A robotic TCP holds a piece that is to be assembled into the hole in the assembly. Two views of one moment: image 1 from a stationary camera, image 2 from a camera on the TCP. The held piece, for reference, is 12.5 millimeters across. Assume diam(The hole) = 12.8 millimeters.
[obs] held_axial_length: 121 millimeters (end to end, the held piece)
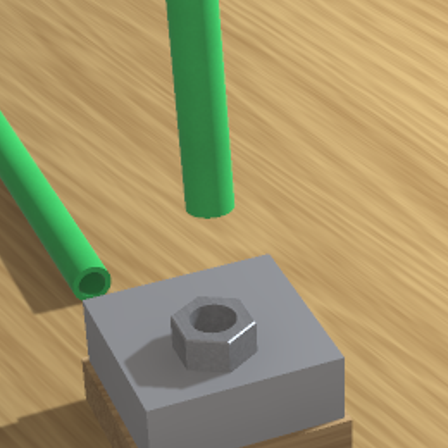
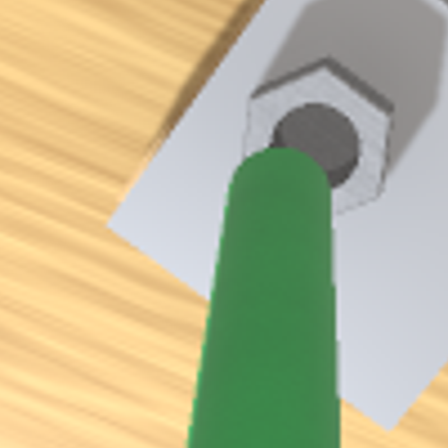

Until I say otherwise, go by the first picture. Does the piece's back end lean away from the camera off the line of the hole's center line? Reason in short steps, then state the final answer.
Tip at (210, 206)
50 mm back along its center line: (193, 21)
If it were straight, that would be at (200, 29)
The difference has a component of 9.5 px away from the camera
At about 1.99 px/mm, that's 9.5 / 1.99 = 4.8 mm
Its back end leans asin(4.8 / 50) = 6° that way, so its tip points towards the camera
Answer: Yes
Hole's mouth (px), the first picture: (213, 318)
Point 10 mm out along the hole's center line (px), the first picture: (211, 287)
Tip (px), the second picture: (279, 197)
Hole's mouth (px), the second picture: (314, 148)
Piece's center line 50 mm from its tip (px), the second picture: (270, 343)
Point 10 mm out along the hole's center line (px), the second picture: (309, 162)
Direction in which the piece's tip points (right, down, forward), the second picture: [0.04, -0.38, 0.92]
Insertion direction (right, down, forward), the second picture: [0.11, -0.32, 0.94]
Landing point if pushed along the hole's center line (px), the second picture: (303, 142)
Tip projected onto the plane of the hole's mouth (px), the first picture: (216, 321)
